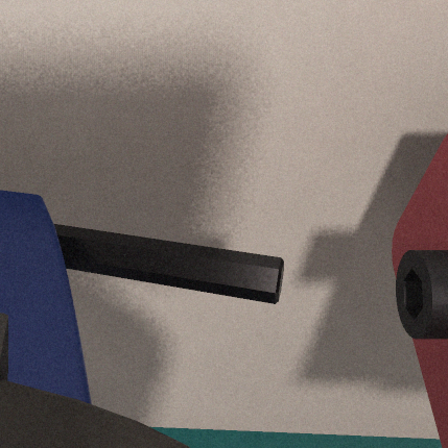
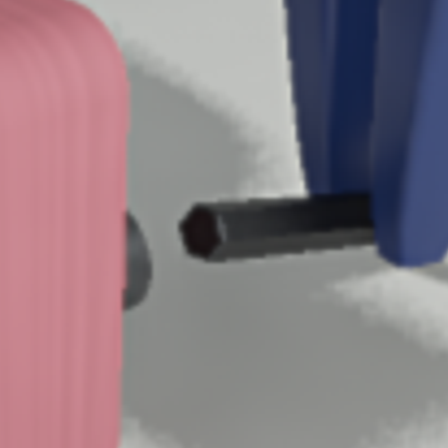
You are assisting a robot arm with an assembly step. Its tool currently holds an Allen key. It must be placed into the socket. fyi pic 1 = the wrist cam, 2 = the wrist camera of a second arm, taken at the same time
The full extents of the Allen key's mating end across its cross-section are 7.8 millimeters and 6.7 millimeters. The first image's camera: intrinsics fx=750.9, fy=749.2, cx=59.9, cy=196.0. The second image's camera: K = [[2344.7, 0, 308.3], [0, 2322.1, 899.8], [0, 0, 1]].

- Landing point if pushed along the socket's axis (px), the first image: (399, 282)
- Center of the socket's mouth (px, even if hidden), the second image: (111, 253)
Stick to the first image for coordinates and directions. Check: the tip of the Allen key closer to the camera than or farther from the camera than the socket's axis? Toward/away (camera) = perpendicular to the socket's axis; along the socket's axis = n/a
Farther
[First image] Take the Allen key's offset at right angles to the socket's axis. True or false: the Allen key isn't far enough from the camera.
False
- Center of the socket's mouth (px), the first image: (412, 294)
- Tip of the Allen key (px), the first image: (281, 281)
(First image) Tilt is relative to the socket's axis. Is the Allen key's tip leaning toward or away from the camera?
It's leaning toward the camera.
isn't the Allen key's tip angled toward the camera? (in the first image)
yes
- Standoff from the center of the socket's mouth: 19 mm
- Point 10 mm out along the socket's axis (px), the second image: (169, 231)
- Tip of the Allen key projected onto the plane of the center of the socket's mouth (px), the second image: (91, 275)
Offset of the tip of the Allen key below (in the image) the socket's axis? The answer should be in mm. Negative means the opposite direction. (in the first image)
-2
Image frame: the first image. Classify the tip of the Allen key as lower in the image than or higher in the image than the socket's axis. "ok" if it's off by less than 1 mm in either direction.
Higher
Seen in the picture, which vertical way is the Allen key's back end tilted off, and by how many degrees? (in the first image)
Up, 9°
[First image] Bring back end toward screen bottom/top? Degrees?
Toward screen bottom, 9°
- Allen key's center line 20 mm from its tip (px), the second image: (279, 226)
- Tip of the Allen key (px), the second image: (200, 233)
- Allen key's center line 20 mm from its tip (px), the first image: (163, 262)
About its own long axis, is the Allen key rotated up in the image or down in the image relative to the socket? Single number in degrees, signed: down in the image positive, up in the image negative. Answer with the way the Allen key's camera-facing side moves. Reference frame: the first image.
3
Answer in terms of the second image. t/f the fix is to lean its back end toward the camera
true
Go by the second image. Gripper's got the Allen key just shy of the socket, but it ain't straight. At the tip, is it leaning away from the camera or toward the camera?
Toward
